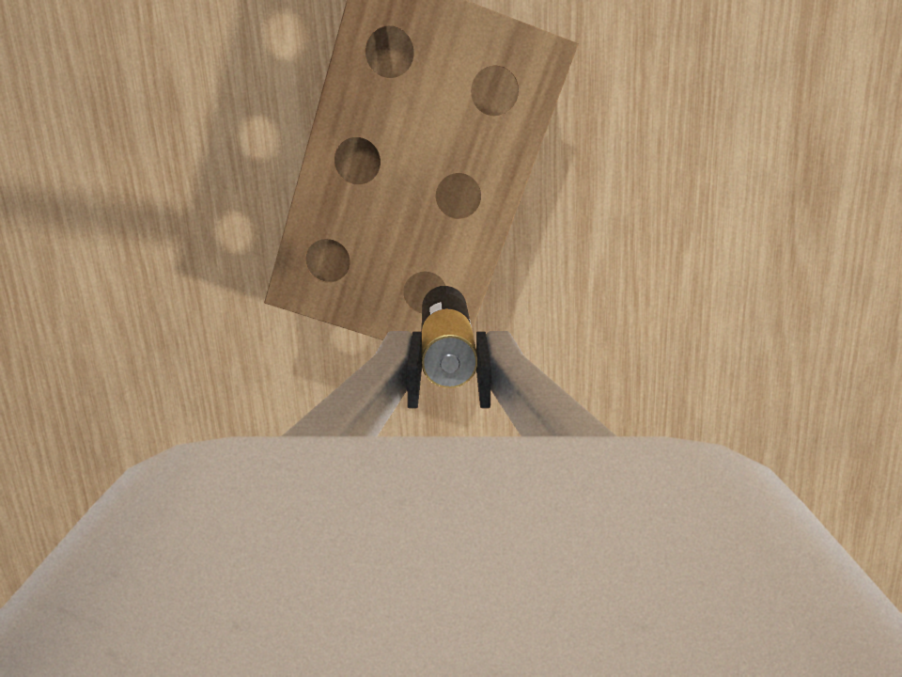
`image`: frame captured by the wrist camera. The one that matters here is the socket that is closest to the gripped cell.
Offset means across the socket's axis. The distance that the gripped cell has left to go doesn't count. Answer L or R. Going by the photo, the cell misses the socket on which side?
R

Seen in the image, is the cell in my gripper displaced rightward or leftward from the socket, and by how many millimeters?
Rightward, 6.3 mm

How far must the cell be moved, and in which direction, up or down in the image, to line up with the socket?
5.8 mm down

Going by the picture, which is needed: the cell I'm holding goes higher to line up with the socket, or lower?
lower
